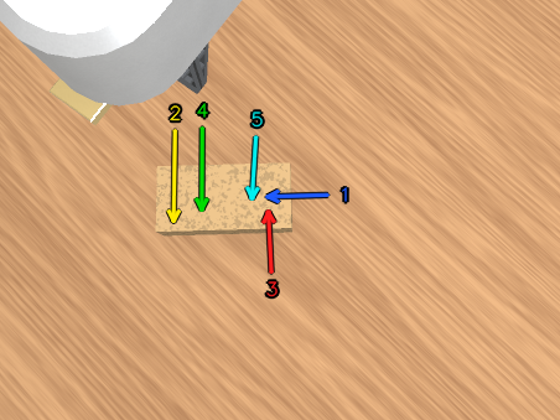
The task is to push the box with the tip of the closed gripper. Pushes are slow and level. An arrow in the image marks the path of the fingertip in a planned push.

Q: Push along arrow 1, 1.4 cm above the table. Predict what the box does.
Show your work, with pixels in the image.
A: The push goes from (327, 195) to (267, 196).
In the image, it goes mostly left.
The center of mass is at (226, 199).
The push's line passes through the center of mass.
Pushing left, through the center of mass, slides it with almost no turn.
Answer: It slides along with almost no turn.
